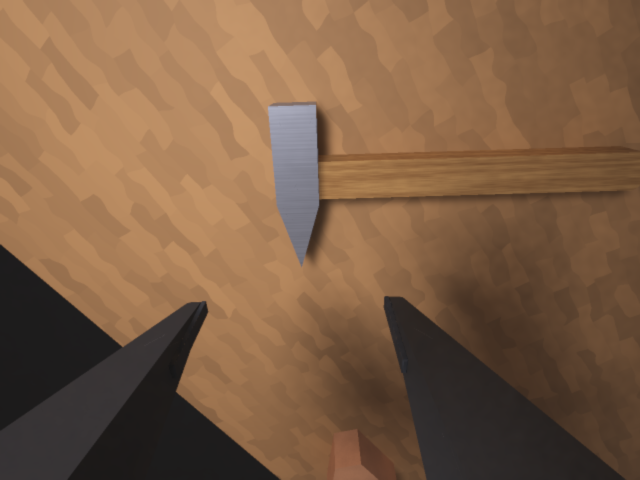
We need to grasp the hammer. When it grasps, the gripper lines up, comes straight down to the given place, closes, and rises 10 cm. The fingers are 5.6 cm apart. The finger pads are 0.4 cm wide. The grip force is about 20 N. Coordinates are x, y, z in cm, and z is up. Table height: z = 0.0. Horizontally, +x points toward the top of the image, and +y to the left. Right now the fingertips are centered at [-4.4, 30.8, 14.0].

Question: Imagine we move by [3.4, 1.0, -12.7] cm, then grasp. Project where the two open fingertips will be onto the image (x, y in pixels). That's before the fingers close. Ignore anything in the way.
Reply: [245, 132] and [337, 129]

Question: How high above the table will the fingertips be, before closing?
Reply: 1.4 cm

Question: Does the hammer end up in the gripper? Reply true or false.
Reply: true

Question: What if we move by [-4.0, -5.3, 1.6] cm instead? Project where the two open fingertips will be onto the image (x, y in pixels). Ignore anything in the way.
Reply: [371, 435] and [543, 431]

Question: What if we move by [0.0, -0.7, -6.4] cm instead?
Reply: [260, 226] and [376, 222]

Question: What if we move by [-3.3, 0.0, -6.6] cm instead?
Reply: [252, 282] and [358, 279]

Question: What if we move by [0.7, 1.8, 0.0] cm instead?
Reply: [147, 288] and [328, 283]

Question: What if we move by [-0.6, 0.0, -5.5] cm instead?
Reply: [244, 245] and [363, 241]

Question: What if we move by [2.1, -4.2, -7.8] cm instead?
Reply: [331, 176] and [445, 172]

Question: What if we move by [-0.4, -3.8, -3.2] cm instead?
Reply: [326, 266] and [465, 262]

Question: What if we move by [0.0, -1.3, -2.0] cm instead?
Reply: [257, 273] and [409, 268]
